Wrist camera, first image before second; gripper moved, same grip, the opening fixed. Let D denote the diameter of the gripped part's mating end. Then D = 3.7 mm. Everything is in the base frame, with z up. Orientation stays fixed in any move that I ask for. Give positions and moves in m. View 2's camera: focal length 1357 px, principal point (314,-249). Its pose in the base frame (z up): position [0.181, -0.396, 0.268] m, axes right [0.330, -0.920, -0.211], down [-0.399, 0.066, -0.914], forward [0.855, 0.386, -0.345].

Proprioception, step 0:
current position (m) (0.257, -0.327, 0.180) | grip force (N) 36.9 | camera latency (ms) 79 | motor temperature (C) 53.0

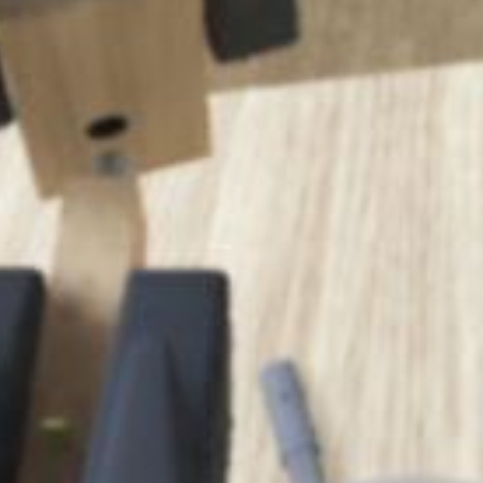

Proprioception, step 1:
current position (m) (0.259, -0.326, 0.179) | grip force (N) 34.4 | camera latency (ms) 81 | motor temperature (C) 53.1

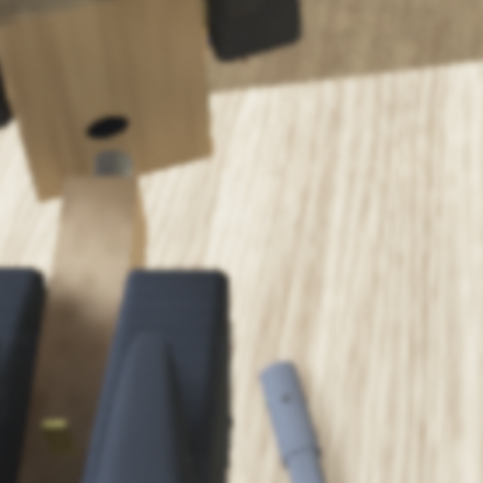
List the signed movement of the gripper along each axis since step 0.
(0.002, 0.001, -0.001)
